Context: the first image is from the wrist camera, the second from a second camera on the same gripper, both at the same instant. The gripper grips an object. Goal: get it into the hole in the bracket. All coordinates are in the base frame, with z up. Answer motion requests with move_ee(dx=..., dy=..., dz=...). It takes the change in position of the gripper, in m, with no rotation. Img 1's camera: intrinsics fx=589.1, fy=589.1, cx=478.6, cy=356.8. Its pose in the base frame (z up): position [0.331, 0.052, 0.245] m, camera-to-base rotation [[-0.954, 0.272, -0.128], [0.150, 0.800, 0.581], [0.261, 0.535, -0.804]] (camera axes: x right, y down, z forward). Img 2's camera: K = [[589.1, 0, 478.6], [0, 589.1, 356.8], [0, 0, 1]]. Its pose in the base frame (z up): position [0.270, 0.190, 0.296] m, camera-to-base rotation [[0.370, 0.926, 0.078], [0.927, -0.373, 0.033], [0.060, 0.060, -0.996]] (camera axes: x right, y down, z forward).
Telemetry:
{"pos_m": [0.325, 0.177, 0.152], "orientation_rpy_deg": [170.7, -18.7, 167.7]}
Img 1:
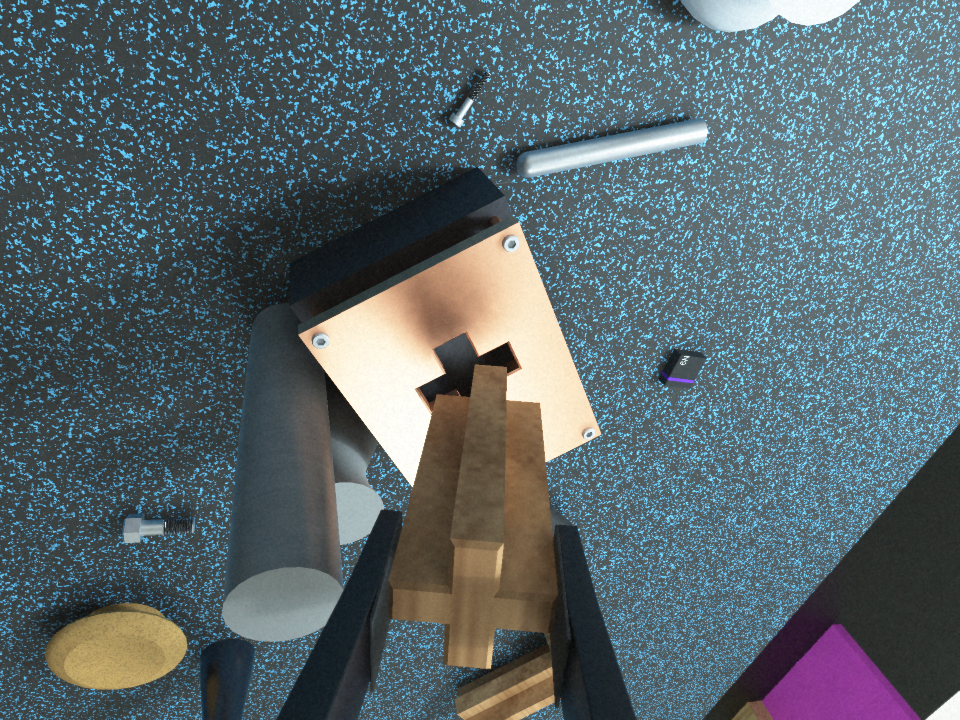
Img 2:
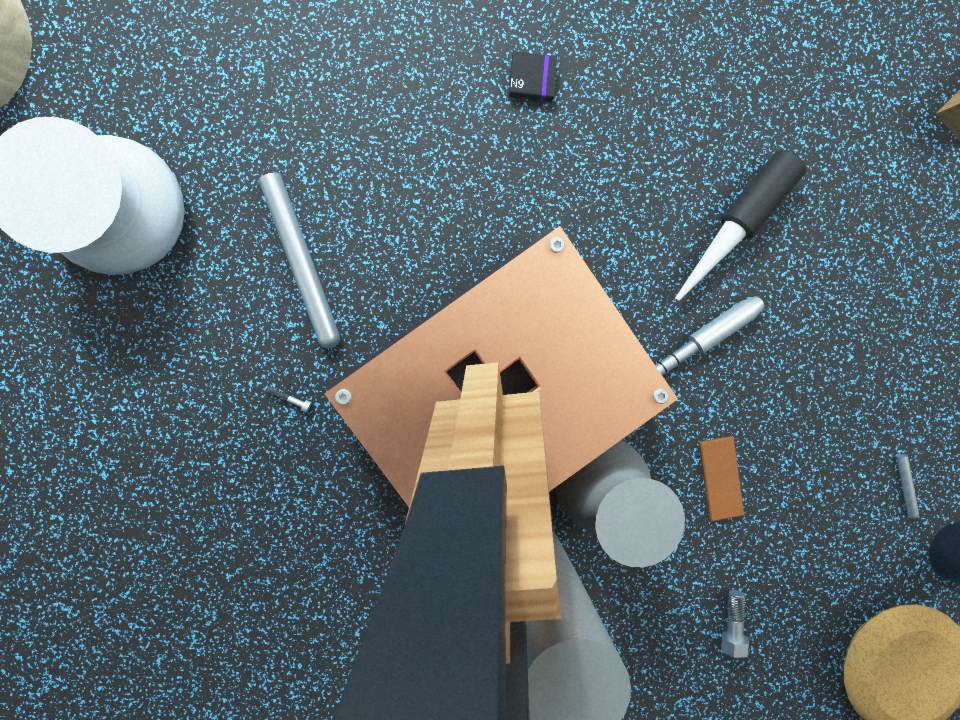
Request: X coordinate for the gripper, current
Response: 0.325
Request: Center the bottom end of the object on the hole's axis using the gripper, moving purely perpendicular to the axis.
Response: move_ee(dx=0.001, dy=0.001, dz=0.000)
